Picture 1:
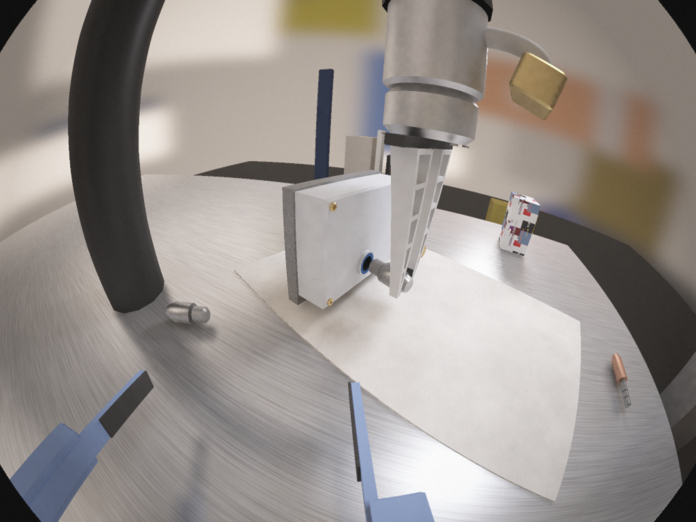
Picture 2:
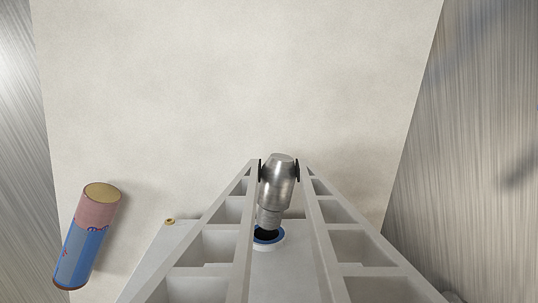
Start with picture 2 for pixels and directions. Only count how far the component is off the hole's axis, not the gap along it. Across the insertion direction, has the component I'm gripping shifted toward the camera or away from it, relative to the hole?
It has shifted toward the camera.
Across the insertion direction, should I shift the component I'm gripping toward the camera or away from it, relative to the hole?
I should shift it away from the camera.
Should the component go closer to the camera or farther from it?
Farther
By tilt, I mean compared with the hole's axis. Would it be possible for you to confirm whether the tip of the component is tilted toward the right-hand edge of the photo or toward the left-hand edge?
It is tilted toward the left-hand edge.
